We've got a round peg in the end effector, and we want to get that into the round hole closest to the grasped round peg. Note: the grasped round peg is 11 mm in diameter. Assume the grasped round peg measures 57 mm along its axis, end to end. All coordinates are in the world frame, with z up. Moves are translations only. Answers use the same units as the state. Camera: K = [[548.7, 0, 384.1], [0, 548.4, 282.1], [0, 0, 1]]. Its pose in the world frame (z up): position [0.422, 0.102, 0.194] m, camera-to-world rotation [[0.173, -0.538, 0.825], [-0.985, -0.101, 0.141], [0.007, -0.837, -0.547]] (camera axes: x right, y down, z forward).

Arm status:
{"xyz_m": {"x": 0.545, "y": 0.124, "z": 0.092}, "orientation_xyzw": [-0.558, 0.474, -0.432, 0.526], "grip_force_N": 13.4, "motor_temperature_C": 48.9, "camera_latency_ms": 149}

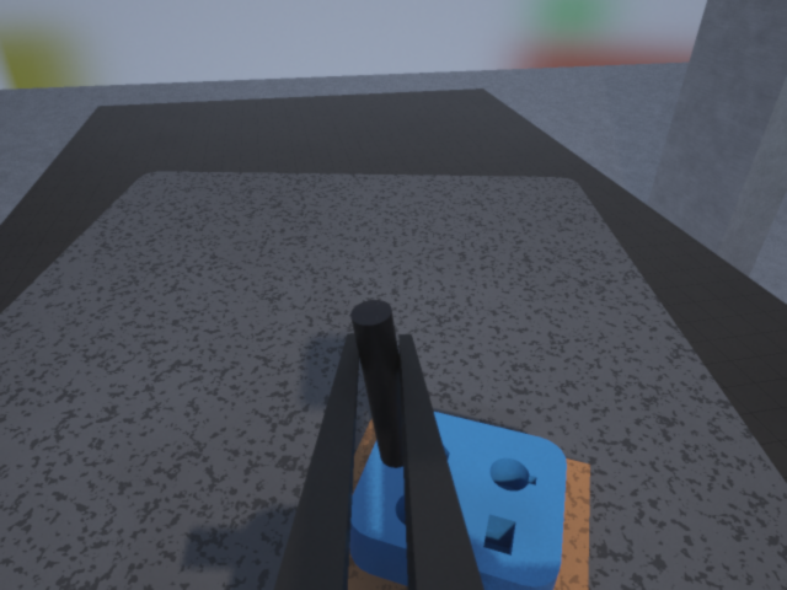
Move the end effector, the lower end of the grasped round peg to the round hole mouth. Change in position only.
{"x": -0.002, "y": -0.007, "z": -0.025}
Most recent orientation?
[-0.558, 0.474, -0.432, 0.526]
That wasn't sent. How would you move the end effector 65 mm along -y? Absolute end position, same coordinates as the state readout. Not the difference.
{"x": 0.545, "y": 0.059, "z": 0.092}
